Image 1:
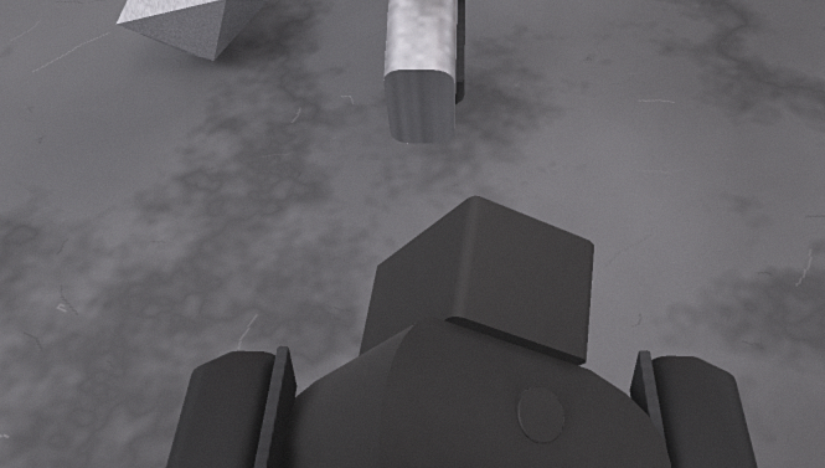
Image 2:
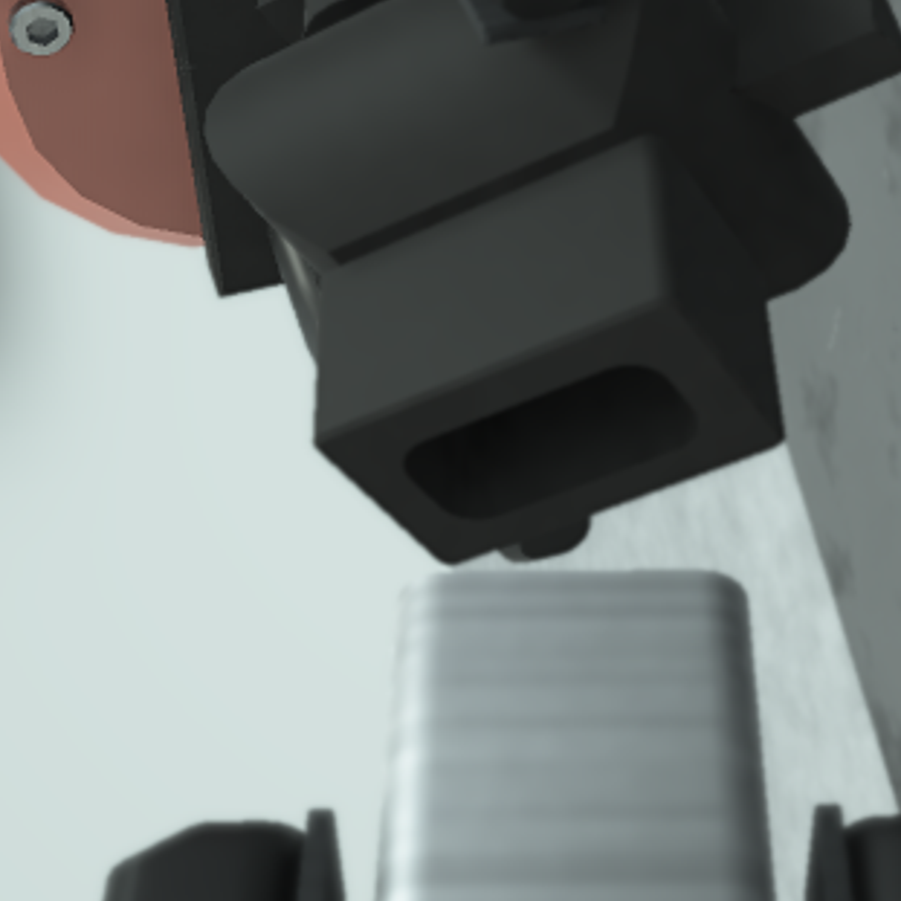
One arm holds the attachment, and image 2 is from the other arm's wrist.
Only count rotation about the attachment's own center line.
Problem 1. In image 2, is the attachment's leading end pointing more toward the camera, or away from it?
Toward
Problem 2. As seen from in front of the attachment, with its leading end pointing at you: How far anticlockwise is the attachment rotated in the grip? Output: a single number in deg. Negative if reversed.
29
